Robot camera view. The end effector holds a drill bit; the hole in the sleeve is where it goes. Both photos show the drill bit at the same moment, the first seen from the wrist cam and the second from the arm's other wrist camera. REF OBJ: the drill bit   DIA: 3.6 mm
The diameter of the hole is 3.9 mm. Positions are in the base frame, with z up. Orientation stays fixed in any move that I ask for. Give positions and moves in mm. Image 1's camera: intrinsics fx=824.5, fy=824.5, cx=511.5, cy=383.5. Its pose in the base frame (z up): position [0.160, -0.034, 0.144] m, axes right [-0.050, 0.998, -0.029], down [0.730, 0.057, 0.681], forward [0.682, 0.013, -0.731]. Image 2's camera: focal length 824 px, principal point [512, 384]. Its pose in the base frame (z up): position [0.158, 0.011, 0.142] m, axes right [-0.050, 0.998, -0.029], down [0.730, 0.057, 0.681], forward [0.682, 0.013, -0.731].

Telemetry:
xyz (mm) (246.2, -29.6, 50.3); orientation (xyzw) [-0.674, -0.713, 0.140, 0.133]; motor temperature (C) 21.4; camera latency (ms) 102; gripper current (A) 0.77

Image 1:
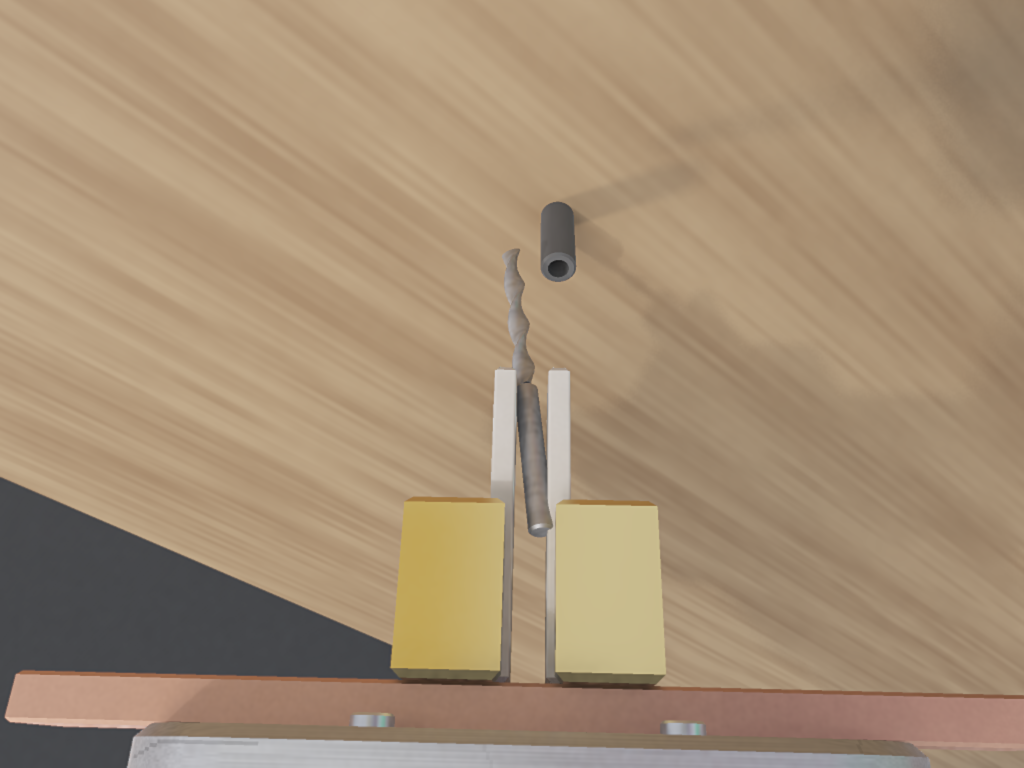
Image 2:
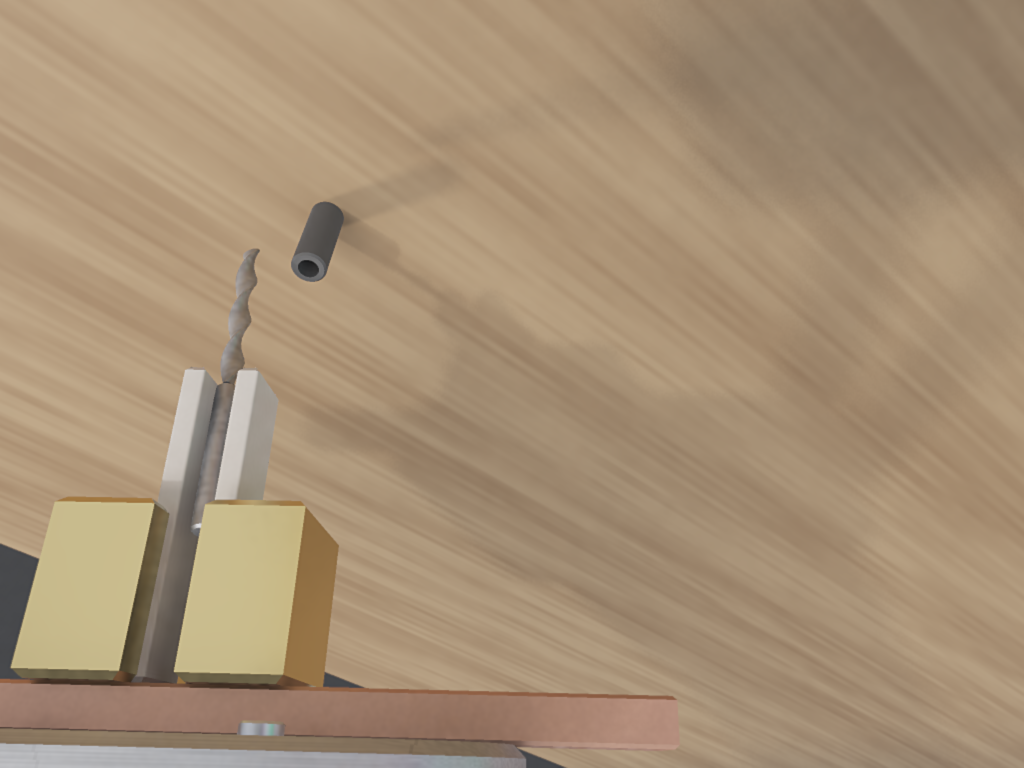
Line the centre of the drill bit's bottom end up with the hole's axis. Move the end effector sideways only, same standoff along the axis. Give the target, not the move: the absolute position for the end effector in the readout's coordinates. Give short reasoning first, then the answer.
Now at (246.2, -29.6, 50.3)
Move by (4.8, 8.8, 0.0)
x: 246.2 + 4.8 = 251.0
y: -29.6 + 8.8 = -20.8
z: 50.3 + 0.0 = 50.3
Final answer: (251.0, -20.8, 50.3)
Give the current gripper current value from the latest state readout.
0.77 A
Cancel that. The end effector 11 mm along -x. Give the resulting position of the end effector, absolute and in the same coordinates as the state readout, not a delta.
(235.2, -29.6, 50.3)
